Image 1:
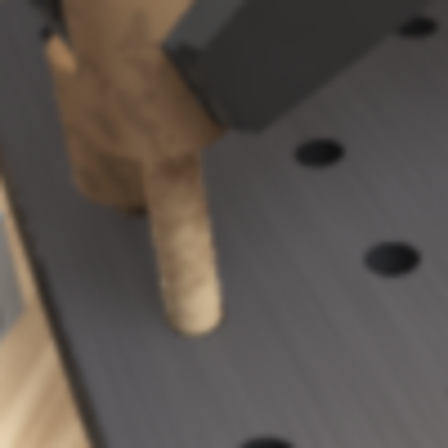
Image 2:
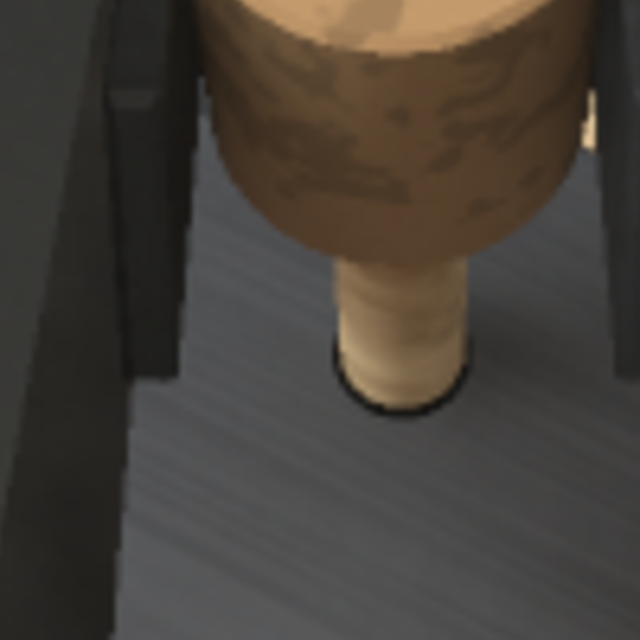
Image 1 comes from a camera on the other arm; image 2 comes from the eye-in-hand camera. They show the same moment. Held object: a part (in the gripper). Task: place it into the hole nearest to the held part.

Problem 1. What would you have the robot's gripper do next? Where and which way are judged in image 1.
It's lined up and straight, so slide it straight in.
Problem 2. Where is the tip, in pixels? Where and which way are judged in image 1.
[194, 316]
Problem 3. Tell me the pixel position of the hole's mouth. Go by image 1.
[195, 316]
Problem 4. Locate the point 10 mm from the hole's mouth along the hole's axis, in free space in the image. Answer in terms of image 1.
[186, 256]
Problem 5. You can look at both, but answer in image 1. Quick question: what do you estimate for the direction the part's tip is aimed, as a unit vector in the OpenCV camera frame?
[0.09, 0.79, 0.61]
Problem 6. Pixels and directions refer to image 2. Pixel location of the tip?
[402, 349]
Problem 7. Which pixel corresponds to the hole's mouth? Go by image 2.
[402, 354]
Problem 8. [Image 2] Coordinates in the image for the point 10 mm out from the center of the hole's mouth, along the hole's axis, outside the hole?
[402, 282]
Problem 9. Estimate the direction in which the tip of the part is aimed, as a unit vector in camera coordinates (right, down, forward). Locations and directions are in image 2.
[0.01, 0.47, 0.88]
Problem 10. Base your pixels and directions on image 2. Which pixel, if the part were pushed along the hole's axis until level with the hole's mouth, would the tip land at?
[402, 350]
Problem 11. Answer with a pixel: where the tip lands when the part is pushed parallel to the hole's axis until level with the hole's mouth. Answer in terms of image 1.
[194, 317]
